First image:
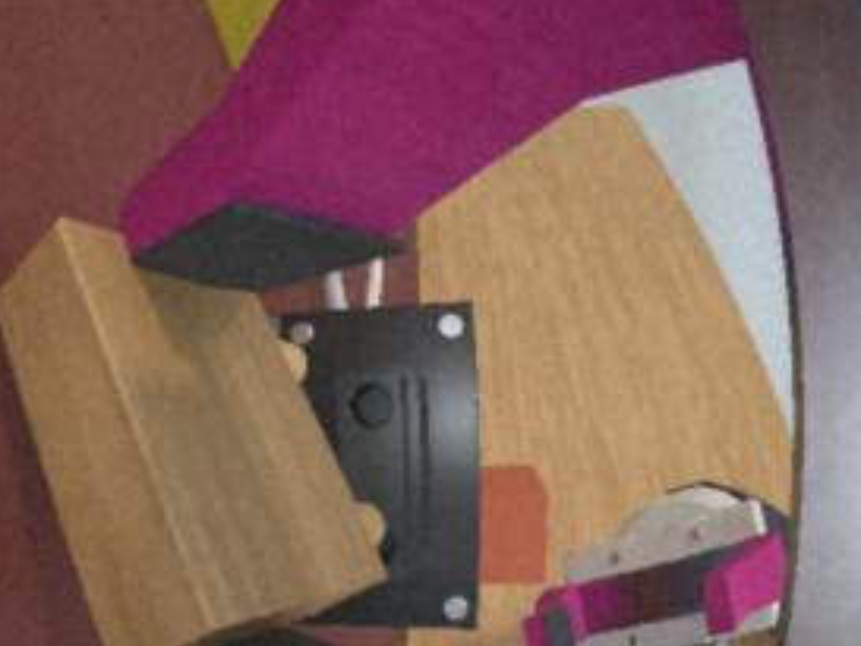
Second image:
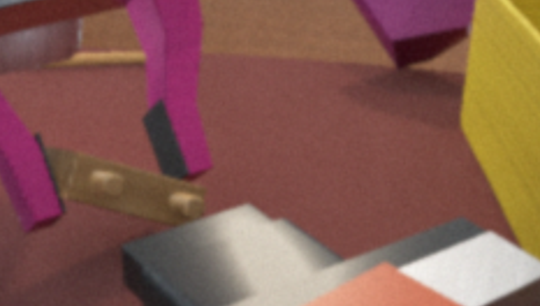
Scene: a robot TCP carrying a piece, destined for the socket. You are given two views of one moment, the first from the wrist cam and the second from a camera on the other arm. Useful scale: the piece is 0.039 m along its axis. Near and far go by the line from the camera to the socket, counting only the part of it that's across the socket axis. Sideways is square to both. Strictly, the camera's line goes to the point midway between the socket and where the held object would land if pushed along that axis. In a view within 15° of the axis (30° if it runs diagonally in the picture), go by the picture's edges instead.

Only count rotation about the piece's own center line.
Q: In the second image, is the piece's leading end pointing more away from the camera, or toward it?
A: toward

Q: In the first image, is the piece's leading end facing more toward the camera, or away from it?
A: away

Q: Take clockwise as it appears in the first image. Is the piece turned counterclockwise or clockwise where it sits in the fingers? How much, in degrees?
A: 30 degrees counterclockwise

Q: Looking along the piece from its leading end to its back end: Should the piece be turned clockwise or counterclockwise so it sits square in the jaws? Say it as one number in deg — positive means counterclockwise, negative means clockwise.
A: 30

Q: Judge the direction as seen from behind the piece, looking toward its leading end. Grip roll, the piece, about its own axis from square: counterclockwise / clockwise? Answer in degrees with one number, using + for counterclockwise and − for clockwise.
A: 30

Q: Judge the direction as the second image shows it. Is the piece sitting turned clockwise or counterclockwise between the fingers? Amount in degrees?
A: 30 degrees clockwise
